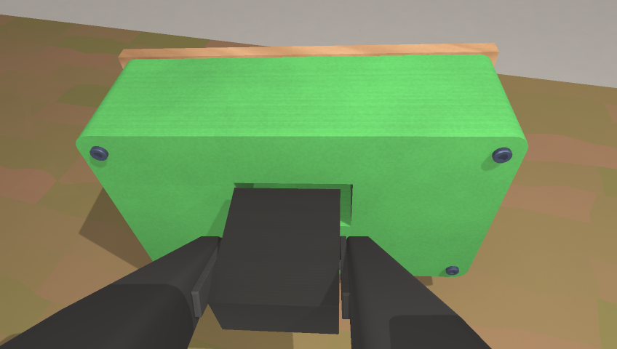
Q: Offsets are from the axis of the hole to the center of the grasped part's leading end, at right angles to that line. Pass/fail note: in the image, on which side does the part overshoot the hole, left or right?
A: Left

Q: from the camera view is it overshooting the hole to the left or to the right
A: to the left

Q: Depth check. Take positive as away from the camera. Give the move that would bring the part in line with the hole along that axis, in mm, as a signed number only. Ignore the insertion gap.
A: +3.2
